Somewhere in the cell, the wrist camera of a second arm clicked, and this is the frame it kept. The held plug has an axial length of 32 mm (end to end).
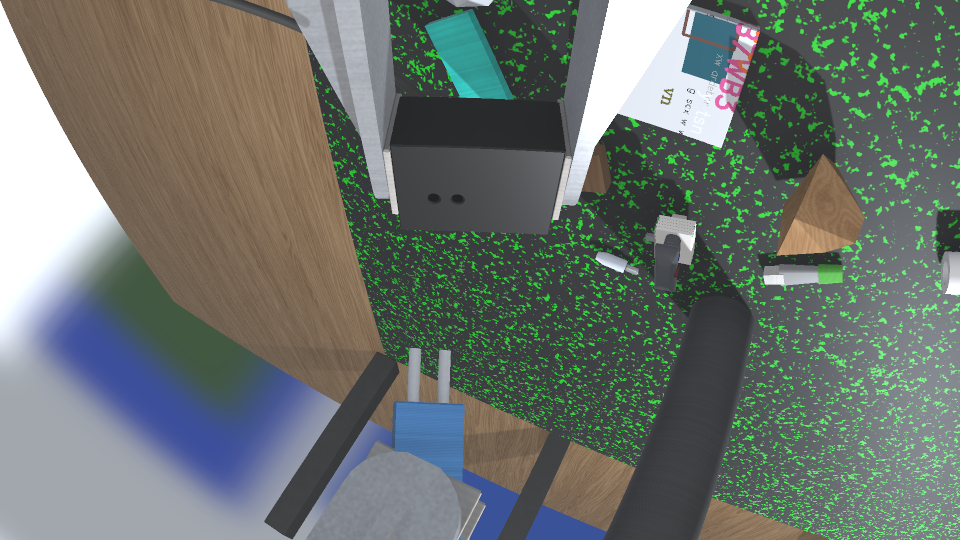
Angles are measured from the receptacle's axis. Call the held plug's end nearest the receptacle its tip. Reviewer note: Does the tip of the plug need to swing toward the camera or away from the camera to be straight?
The tip needs to swing 19° away from the camera.
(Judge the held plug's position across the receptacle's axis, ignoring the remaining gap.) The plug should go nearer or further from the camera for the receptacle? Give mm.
Further, 3.0 mm.
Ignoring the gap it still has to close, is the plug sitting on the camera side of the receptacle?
Yes
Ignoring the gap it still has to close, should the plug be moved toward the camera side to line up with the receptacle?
No
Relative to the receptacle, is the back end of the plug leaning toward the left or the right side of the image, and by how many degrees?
Toward the right side, 2 degrees
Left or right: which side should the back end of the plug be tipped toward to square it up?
Left
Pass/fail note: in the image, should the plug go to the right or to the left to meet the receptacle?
To the right
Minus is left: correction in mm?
0.6 mm
